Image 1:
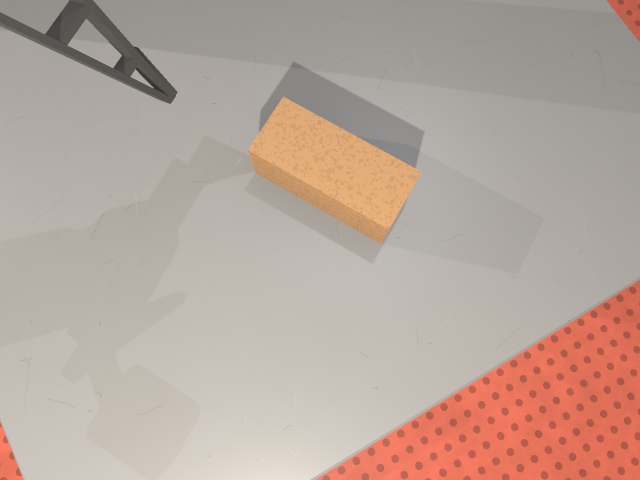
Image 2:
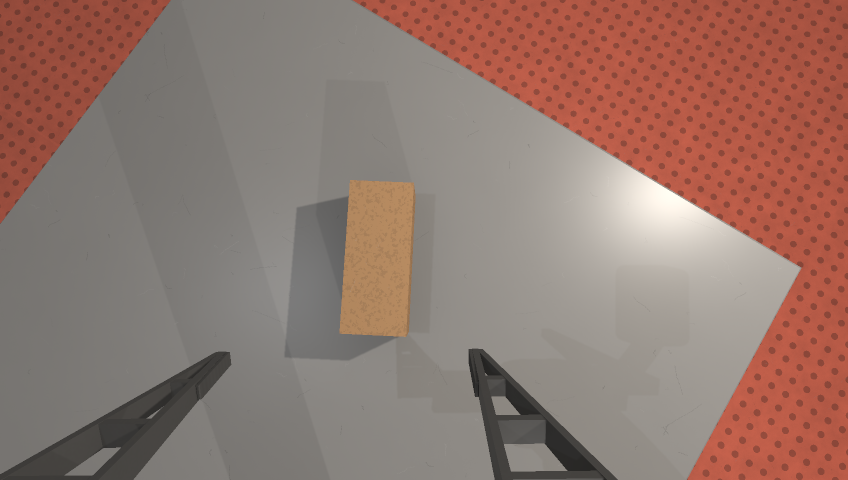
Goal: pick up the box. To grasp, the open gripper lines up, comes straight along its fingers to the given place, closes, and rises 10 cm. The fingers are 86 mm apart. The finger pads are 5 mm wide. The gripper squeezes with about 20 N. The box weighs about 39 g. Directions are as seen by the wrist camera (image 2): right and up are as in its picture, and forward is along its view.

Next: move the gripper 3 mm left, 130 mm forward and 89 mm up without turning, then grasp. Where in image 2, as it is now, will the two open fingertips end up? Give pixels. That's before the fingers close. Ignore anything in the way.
(311, 169) and (443, 167)

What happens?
The fingers miss it, and close on air.

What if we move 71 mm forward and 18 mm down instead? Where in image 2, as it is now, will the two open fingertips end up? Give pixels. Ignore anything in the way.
(289, 356) and (454, 354)

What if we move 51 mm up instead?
(230, 217) and (468, 214)

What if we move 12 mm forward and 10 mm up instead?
(244, 325) and (465, 322)

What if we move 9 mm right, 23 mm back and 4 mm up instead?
(227, 364) and (504, 361)

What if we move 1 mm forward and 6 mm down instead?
(231, 374) and (468, 371)

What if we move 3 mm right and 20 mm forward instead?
(258, 345) and (470, 342)

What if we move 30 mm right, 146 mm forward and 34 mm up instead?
(366, 252) and (491, 251)

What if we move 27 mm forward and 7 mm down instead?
(258, 357) and (462, 355)
